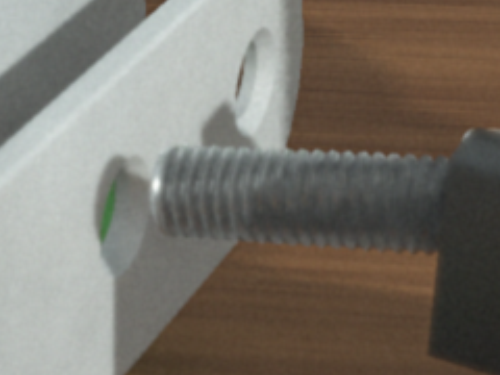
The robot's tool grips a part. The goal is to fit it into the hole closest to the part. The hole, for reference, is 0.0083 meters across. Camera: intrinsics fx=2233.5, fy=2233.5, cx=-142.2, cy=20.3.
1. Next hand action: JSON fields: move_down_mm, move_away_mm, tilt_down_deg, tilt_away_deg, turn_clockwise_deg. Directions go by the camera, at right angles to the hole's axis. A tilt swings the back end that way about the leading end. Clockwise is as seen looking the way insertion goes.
{"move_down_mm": 3.1, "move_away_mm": 9.0, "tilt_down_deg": 8, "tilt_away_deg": 4, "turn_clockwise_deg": 0}
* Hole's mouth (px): (125, 216)
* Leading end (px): (168, 189)
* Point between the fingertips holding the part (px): (486, 190)
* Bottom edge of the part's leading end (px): (164, 235)
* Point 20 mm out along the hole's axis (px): (341, 265)
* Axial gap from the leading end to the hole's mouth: 6.7 mm
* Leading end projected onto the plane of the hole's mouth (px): (96, 174)
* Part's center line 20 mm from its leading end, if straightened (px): (399, 239)
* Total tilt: 9°
